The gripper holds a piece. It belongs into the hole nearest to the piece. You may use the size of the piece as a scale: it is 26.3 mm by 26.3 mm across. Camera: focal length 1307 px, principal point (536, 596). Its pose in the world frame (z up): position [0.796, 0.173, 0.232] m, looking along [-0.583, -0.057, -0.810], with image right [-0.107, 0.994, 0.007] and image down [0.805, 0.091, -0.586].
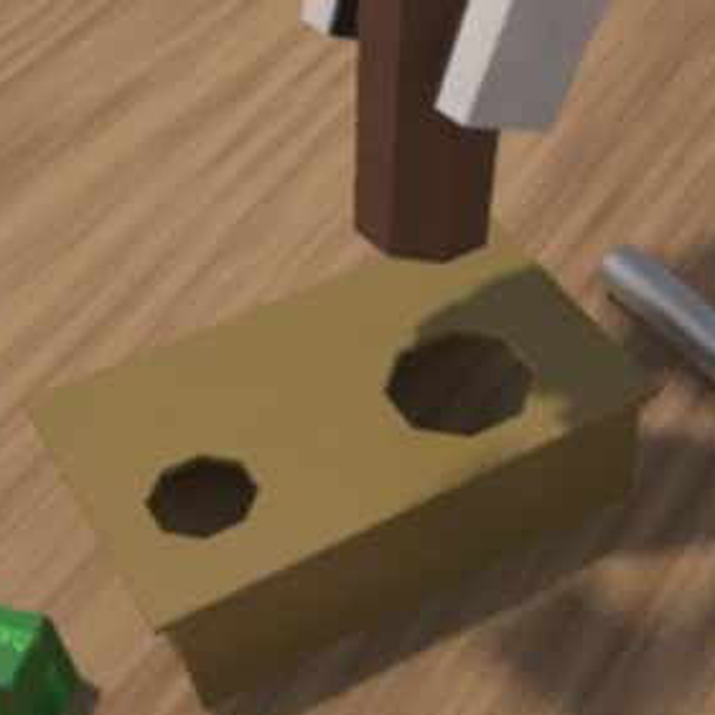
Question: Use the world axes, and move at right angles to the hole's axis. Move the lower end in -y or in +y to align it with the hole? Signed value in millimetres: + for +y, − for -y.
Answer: 8.2
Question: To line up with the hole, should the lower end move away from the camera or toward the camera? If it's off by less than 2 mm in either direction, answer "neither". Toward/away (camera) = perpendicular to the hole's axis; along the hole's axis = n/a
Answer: Toward
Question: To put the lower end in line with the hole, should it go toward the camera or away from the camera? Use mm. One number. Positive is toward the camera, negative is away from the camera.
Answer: 15.1
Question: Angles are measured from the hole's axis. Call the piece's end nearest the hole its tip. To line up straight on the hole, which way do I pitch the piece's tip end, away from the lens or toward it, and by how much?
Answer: Away from the lens, 4°
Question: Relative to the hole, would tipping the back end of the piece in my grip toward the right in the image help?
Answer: No
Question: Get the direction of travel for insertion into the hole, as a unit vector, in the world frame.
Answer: [0.00, 0.00, -1.00]
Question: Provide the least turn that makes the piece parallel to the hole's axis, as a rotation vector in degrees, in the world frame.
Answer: [6, 5, 0]
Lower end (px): (422, 221)
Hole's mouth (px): (459, 380)
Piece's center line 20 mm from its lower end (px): (428, 130)
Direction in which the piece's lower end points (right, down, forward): [-0.13, 0.64, 0.76]
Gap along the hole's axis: 29.6 mm
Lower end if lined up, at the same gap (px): (453, 270)
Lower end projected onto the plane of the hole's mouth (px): (431, 333)
